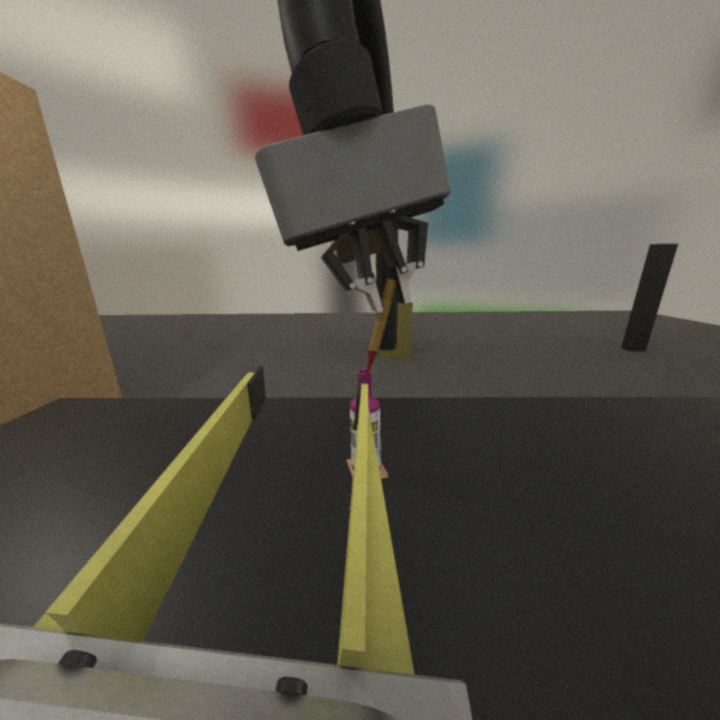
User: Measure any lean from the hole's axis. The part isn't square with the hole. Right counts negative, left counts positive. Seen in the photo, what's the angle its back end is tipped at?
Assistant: -16°
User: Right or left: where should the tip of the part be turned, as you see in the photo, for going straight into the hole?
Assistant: right
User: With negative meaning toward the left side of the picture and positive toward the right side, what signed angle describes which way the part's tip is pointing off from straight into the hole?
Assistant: -16°
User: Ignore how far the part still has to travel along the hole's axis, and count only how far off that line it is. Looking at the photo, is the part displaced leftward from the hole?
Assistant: No
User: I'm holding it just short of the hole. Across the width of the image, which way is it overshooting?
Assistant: To the right.
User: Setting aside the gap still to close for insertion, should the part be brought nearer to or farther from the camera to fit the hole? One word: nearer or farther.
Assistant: farther
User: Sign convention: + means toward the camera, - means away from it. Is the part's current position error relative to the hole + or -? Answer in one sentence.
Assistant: The error is +.
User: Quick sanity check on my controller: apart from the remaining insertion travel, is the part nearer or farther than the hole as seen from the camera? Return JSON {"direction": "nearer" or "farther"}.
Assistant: {"direction": "nearer"}
